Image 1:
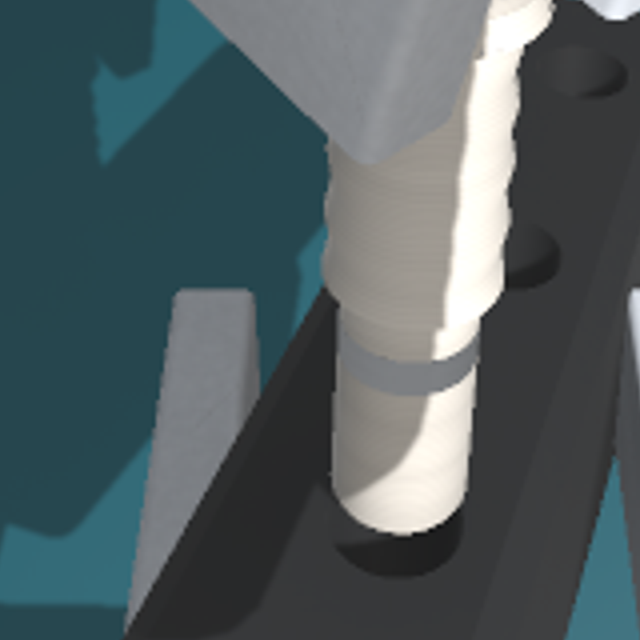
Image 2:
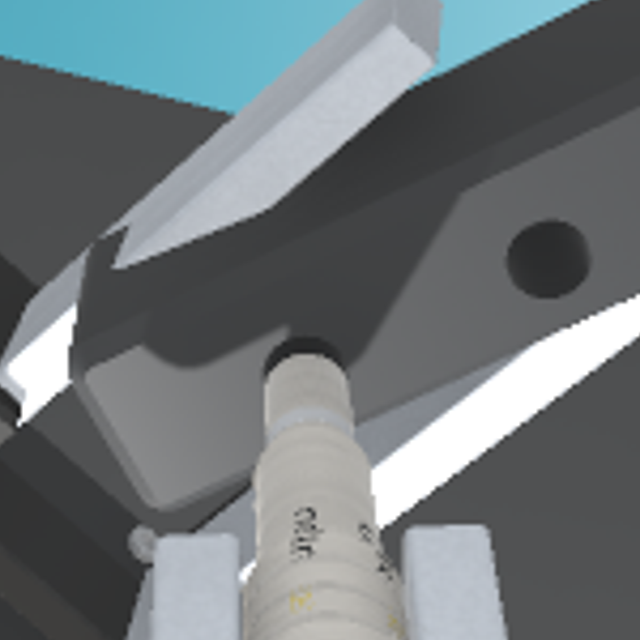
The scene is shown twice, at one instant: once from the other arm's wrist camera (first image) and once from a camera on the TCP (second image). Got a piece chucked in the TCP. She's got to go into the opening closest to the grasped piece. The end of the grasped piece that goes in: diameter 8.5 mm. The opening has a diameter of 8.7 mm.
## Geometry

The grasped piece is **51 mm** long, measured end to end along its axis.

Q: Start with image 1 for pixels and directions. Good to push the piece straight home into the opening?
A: Yes. It's lined up and straight, so push it straight in.

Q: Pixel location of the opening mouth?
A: [395, 520]

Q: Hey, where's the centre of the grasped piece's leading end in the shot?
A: [398, 480]

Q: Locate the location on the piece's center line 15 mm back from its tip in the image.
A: [411, 283]

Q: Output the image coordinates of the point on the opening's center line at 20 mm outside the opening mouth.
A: [413, 257]

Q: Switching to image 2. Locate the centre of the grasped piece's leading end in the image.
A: [306, 390]

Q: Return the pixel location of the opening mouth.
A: [305, 374]

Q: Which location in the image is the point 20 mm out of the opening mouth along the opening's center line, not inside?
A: [313, 483]

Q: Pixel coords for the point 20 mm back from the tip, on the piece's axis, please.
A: [315, 503]

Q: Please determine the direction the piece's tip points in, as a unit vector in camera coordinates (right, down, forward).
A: [0.00, -0.26, 0.96]

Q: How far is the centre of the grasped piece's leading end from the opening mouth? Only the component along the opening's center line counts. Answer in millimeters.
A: 3.2 mm

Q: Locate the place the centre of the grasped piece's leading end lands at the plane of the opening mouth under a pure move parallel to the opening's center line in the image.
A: [305, 374]

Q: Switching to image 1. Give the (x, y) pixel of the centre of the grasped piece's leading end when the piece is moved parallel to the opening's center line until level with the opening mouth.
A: [395, 519]
